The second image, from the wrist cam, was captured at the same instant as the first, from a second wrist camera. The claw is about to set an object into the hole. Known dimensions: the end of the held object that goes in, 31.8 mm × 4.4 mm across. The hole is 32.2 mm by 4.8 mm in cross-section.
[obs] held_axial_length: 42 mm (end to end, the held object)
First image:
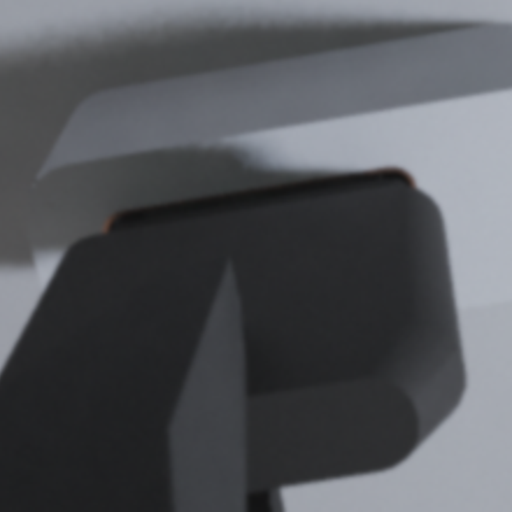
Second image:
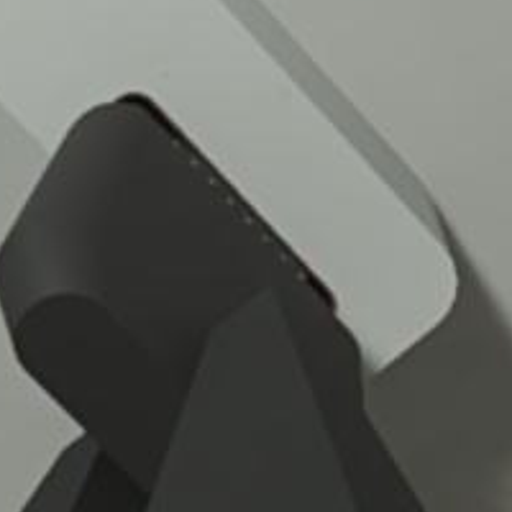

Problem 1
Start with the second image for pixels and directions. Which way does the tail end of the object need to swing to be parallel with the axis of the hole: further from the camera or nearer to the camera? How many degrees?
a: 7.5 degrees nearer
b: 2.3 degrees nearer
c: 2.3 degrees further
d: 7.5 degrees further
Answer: b
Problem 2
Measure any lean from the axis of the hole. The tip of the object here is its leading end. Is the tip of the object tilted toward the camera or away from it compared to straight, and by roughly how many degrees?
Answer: Toward the camera, 2.3°
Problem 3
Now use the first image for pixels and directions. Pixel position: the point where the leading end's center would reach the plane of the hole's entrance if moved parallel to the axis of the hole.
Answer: (259, 212)
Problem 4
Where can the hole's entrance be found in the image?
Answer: (259, 213)
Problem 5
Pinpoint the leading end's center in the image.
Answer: (258, 219)
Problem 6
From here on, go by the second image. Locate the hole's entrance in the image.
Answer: (223, 214)
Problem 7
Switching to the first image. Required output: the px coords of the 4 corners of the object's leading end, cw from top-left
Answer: (105, 225), (405, 175), (412, 214), (114, 263)
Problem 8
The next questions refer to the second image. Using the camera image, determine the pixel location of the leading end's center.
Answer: (222, 220)
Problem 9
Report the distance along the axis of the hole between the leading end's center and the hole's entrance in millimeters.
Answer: 2 mm
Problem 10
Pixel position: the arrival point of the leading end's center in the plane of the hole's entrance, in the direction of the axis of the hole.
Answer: (223, 214)
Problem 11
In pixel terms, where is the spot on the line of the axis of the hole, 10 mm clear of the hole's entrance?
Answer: (220, 252)
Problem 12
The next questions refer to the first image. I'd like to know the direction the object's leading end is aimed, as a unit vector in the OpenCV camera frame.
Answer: [0.00, -0.23, 0.97]
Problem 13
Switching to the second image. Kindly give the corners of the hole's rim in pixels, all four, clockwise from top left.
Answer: (102, 119), (137, 89), (340, 306), (306, 334)
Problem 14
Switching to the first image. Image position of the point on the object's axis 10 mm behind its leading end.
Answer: (250, 261)
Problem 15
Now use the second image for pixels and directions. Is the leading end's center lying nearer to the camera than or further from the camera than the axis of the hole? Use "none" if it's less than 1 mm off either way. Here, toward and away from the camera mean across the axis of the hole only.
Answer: none
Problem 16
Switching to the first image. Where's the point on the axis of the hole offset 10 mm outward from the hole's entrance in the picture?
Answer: (252, 259)
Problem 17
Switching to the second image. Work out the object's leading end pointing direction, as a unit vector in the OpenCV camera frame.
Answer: [0.00, -0.23, 0.97]
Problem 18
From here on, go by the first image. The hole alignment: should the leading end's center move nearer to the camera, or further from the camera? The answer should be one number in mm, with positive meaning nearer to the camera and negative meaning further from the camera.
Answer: 0
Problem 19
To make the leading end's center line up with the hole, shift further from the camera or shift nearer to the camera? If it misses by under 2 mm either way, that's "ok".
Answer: ok
